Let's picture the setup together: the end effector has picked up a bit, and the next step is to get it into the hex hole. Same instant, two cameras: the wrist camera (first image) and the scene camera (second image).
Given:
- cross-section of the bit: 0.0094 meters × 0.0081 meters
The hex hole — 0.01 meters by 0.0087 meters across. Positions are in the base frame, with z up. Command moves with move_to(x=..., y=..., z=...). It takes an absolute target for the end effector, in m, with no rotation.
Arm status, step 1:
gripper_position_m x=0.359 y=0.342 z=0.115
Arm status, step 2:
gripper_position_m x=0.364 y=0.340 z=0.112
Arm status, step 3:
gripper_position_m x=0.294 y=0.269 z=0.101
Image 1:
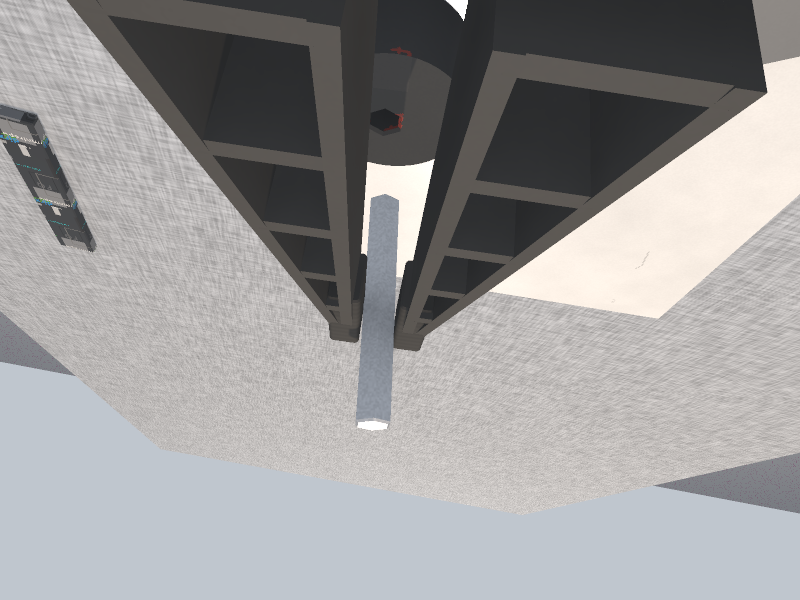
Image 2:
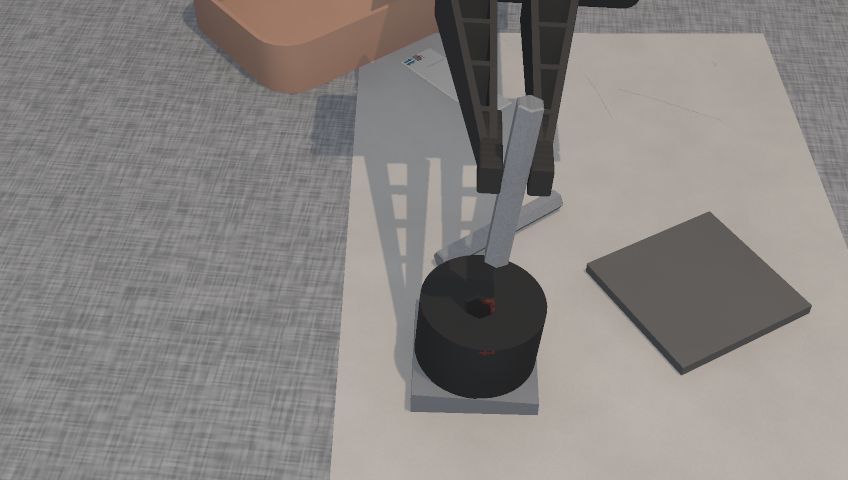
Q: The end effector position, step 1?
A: x=0.359 y=0.342 z=0.115
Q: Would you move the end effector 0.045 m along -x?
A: move_to(x=0.249, y=0.269, z=0.101)
